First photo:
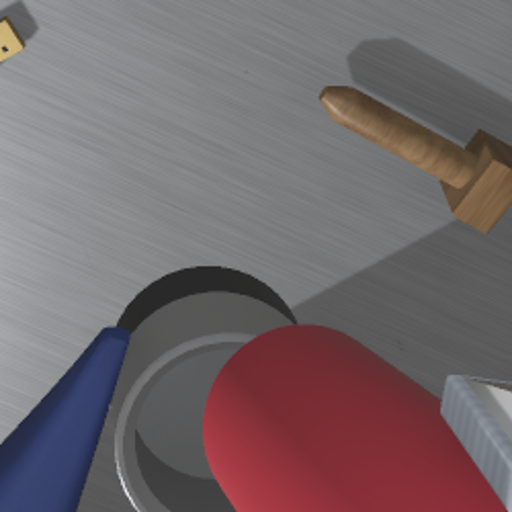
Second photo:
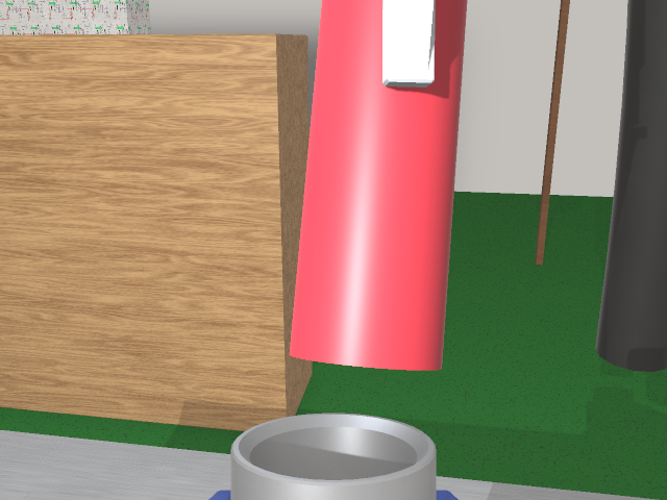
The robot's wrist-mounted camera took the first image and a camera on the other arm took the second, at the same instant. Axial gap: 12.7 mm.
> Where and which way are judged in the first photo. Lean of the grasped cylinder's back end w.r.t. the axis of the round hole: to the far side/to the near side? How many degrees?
Near side, 4°

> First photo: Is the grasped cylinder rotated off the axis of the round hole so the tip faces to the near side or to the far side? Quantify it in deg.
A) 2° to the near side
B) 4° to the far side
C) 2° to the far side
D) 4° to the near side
B

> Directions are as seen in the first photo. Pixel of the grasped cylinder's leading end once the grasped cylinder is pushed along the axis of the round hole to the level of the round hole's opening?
(287, 391)

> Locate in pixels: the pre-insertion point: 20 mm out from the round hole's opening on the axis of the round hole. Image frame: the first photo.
(247, 505)

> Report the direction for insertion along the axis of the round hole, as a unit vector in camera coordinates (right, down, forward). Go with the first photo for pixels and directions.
[-0.02, -0.11, 0.99]

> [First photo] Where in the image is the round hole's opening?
(230, 445)

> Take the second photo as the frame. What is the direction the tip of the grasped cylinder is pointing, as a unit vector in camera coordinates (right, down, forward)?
[-0.09, 0.99, -0.10]

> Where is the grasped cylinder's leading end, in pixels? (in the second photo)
(364, 361)

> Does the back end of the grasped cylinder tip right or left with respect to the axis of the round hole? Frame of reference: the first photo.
Right

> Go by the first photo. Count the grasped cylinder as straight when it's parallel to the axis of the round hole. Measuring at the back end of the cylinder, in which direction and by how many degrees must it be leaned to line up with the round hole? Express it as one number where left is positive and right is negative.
+9°

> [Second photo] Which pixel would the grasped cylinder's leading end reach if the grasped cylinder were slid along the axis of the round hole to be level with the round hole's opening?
(364, 423)

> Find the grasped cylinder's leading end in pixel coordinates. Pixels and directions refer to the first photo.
(301, 424)

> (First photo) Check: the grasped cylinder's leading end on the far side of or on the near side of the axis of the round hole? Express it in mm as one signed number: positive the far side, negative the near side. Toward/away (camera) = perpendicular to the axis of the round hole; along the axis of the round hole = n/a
-5.4

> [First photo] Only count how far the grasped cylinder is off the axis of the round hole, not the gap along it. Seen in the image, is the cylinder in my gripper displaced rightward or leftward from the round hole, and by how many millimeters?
Rightward, 11.4 mm

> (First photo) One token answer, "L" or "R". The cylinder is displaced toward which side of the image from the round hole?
R

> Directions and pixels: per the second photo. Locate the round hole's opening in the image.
(333, 442)

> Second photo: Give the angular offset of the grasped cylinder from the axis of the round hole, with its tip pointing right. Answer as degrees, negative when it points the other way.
-5

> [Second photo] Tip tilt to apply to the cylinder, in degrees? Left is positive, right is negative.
-5°
